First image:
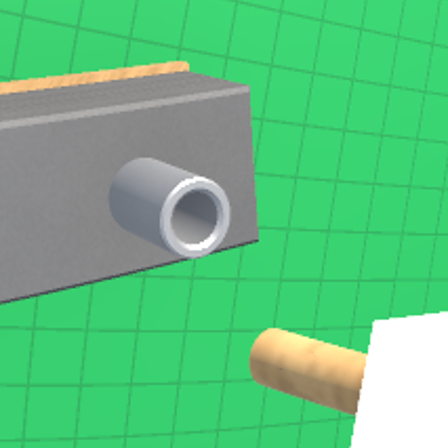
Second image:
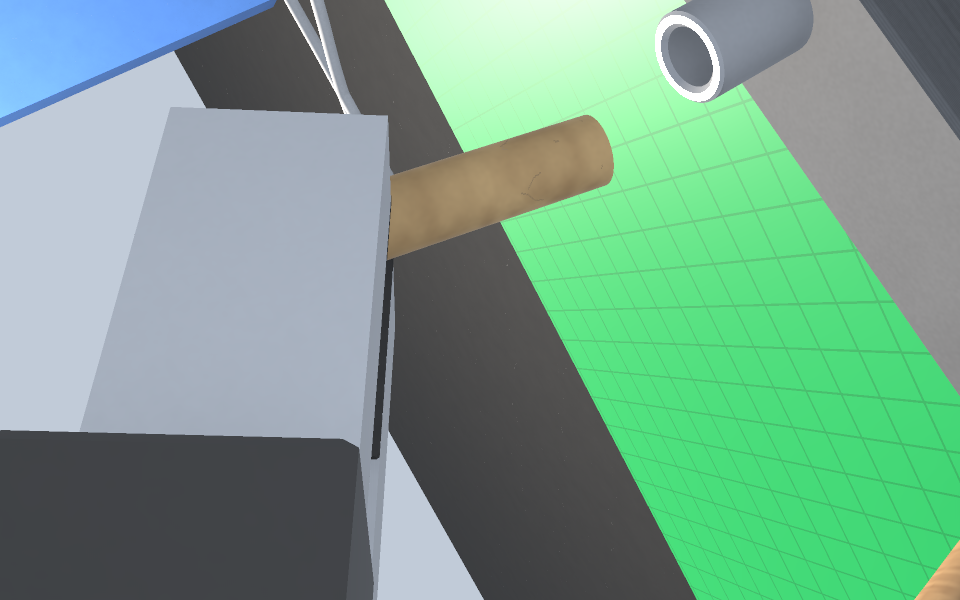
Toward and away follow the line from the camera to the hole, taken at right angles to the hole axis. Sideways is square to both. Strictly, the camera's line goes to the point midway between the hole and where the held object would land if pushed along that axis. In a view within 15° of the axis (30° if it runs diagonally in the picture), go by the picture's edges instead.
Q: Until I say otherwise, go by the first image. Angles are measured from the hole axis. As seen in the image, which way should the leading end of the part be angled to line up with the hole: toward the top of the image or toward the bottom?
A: top
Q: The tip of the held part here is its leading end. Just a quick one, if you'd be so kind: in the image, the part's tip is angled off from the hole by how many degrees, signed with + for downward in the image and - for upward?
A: +7°
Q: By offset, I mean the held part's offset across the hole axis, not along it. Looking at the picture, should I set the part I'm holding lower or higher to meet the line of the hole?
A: higher
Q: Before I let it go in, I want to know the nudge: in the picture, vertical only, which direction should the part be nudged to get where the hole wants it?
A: Up
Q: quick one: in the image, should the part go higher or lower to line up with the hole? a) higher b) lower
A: a
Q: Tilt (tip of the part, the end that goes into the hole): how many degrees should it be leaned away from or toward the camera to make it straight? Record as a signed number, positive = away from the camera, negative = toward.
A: 8°
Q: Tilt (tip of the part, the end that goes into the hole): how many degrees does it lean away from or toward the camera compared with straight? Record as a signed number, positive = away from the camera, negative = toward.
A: -8°
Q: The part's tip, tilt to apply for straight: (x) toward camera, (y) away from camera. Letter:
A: y
